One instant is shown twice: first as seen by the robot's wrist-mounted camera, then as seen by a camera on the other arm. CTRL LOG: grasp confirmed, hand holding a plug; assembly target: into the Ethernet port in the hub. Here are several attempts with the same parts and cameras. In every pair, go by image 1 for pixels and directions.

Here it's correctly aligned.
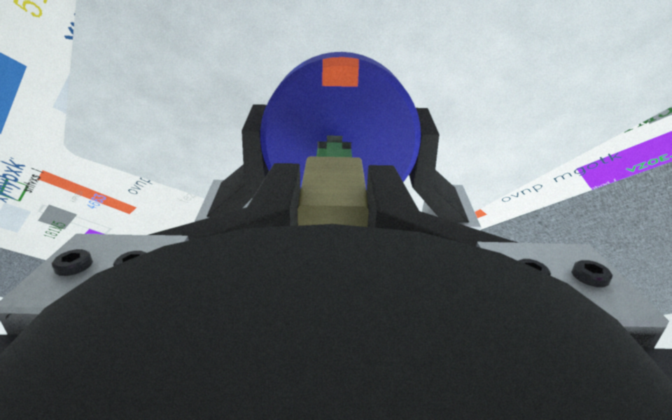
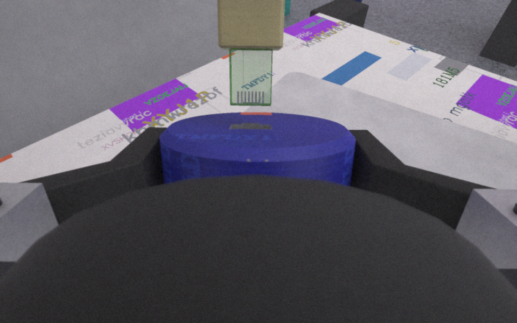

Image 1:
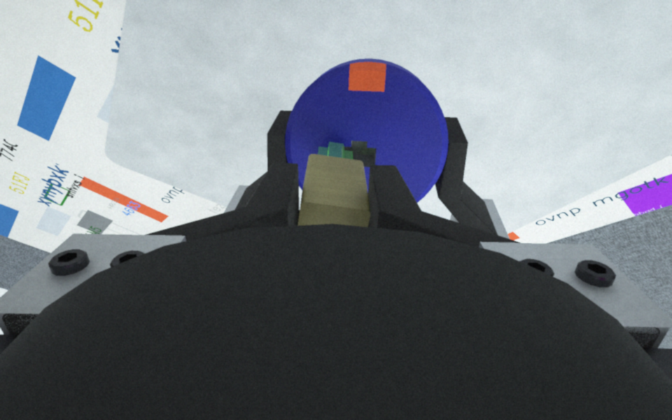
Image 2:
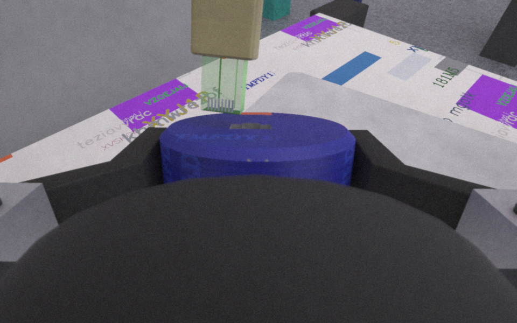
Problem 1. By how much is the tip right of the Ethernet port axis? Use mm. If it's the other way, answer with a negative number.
-8
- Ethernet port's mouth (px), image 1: (358, 157)

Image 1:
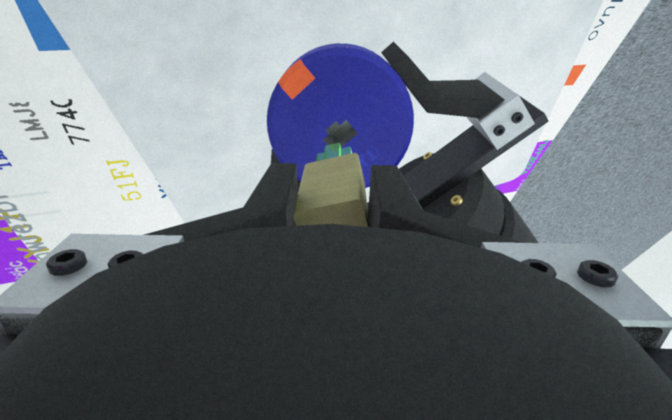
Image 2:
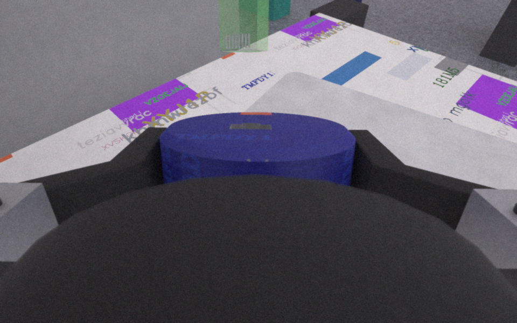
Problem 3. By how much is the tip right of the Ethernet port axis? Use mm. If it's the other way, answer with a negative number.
-2
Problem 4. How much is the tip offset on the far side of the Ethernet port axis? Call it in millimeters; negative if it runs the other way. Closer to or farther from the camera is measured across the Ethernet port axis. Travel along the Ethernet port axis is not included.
1
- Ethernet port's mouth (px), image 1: (340, 136)

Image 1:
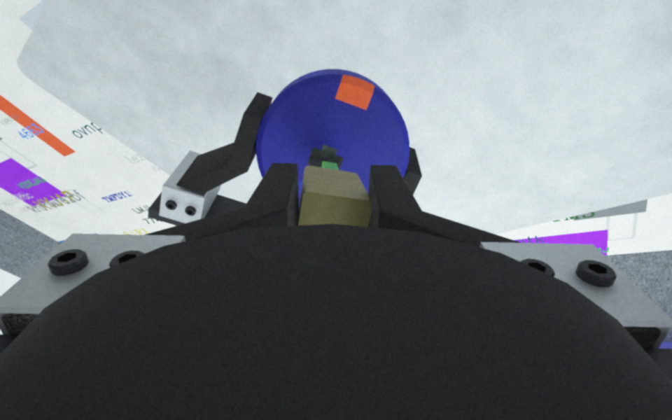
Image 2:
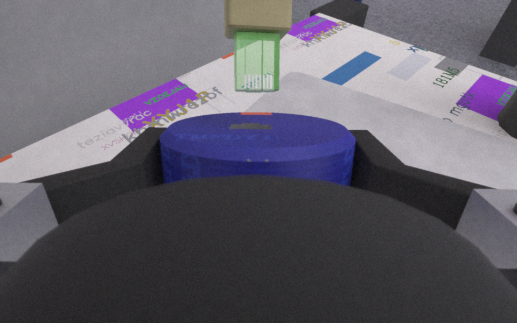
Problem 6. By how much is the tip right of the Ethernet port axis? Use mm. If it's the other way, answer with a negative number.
1
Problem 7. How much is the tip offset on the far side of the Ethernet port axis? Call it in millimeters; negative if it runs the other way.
2
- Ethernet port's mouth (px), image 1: (325, 161)

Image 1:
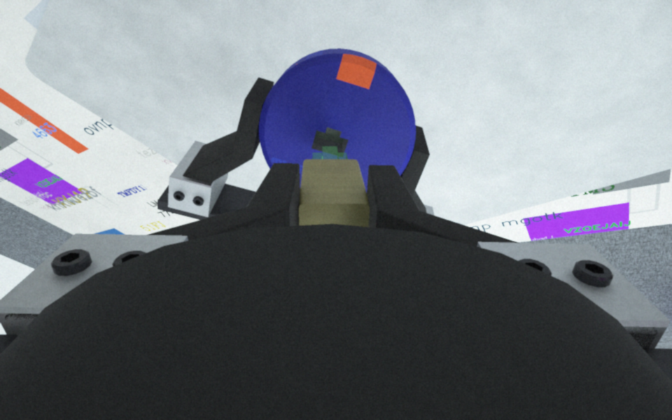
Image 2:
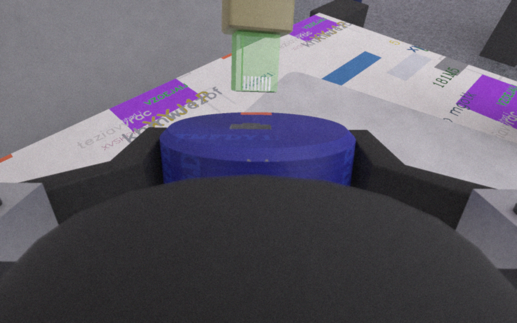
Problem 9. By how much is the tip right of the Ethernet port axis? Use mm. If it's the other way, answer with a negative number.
0
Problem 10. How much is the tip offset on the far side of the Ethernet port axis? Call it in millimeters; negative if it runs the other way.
3
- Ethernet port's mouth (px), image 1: (329, 144)

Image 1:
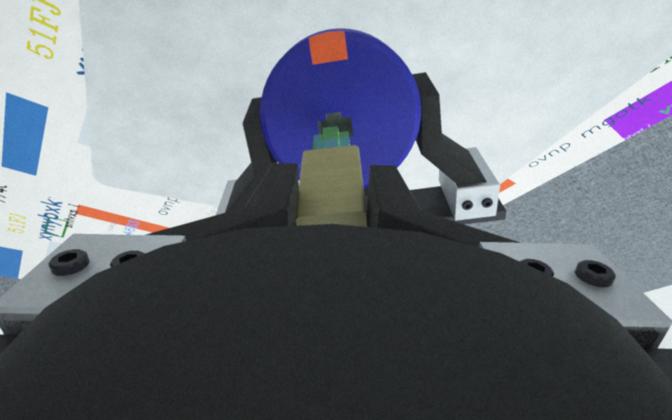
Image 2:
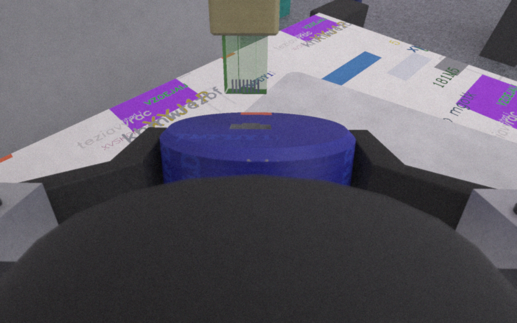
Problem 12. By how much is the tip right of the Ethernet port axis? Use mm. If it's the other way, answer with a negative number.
-1
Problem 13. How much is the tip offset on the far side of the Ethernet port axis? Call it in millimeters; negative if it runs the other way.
1
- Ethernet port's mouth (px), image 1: (335, 128)
